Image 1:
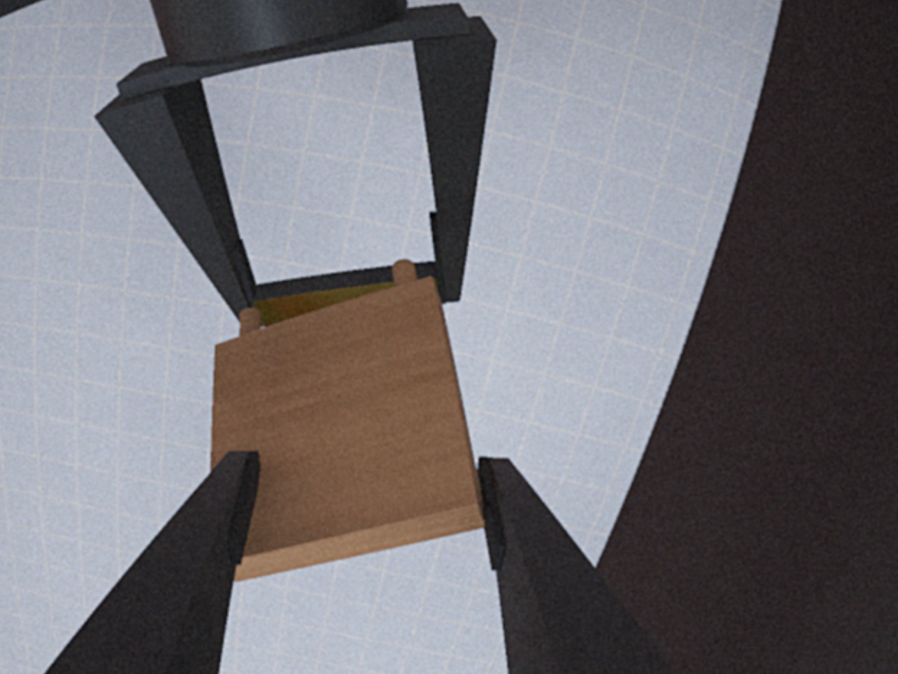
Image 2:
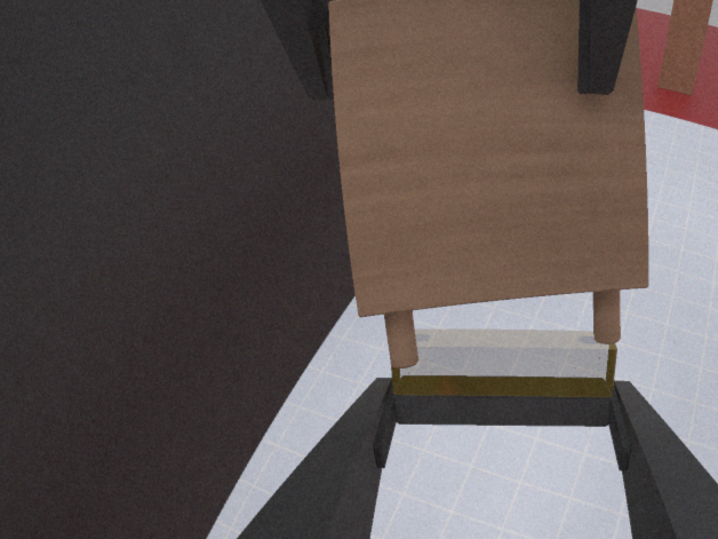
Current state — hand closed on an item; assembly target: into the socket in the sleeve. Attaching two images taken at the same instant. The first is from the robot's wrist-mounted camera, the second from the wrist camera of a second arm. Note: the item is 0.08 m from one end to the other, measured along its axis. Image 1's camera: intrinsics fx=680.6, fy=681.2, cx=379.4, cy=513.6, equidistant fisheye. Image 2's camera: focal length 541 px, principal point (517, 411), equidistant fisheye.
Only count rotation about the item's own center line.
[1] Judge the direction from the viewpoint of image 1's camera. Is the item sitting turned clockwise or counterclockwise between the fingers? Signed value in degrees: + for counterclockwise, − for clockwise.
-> 19

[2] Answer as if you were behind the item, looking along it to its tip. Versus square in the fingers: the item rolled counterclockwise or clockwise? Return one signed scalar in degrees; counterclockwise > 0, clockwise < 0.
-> 19
